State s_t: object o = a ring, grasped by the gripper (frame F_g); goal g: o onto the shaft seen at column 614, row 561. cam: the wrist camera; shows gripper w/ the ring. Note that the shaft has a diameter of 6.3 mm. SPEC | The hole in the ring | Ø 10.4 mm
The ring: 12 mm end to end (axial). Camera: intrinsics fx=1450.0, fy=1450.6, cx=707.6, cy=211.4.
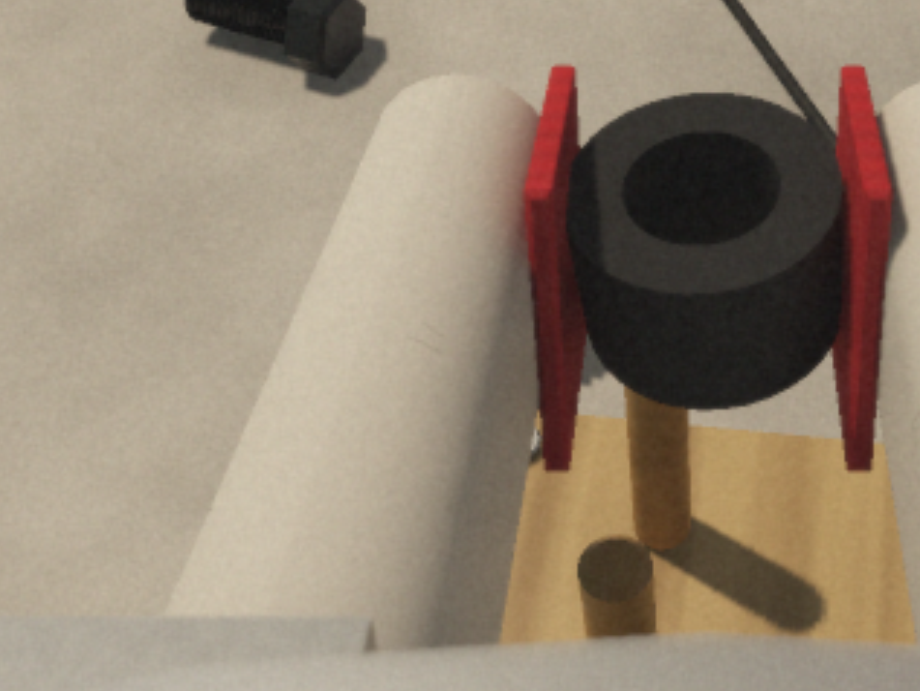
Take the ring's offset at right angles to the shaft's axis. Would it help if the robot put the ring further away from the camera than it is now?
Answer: No
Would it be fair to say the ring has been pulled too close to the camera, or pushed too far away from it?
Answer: pushed
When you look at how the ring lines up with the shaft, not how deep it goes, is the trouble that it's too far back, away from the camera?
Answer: Yes
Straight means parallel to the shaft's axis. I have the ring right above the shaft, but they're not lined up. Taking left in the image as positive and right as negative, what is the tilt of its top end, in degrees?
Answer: 4°
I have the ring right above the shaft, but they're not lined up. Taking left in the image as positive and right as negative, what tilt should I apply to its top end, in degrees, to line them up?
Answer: -4°
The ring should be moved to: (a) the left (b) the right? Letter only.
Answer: a
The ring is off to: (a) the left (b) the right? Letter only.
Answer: b
